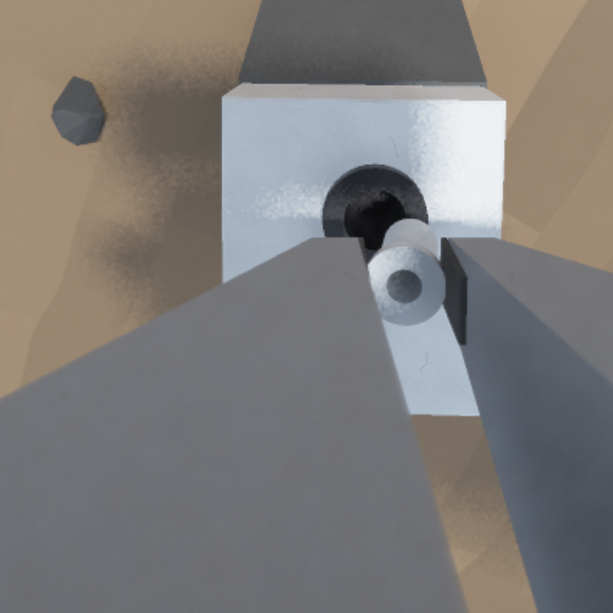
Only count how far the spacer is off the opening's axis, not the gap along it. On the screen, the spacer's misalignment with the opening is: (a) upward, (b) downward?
(b) downward

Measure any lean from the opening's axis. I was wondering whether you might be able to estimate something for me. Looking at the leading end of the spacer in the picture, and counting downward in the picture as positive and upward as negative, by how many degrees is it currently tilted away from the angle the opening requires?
-4°

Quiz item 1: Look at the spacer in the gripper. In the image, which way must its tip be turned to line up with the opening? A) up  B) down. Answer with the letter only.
B

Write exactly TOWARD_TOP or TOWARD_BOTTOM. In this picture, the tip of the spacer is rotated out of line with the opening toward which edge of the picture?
TOWARD_TOP

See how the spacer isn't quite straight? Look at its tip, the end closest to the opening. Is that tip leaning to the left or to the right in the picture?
Right

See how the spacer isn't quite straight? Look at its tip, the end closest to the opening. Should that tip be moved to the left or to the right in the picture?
Left

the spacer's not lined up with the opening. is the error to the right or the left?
to the right

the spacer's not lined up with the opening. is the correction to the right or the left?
to the left

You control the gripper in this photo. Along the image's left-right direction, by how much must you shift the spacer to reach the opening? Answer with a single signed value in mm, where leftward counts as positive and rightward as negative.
+5.6 mm
